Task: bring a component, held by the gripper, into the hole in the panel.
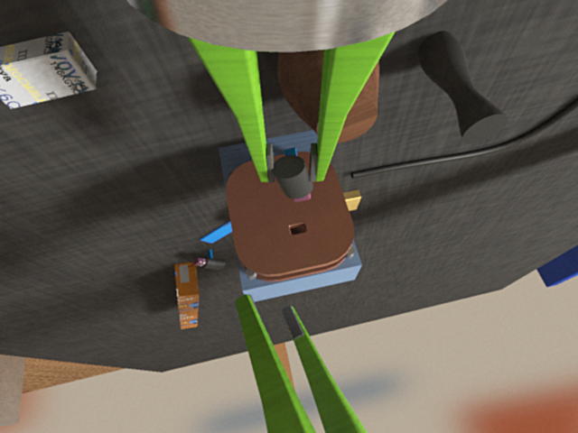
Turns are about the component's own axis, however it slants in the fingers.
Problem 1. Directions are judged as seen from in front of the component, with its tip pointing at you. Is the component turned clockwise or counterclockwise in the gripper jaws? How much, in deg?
Clockwise, 7°
